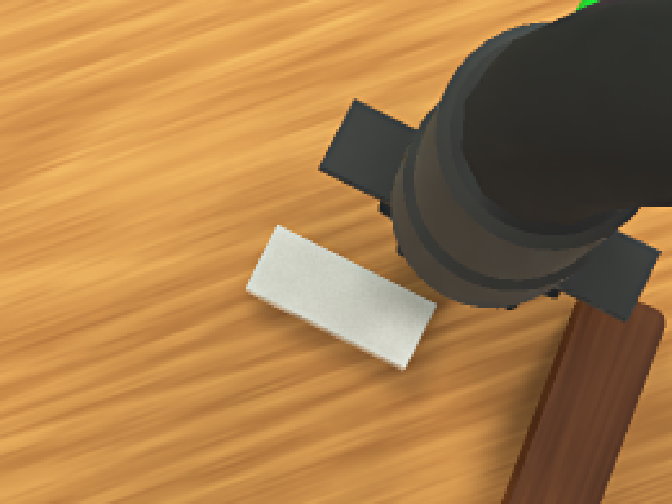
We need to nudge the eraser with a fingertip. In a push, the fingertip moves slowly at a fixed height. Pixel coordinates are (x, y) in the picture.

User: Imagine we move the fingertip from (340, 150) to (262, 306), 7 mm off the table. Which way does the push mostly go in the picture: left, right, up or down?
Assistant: down

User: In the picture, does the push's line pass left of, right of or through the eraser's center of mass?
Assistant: Left of it

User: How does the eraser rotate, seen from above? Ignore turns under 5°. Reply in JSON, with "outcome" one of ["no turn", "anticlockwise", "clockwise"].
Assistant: {"outcome": "anticlockwise"}
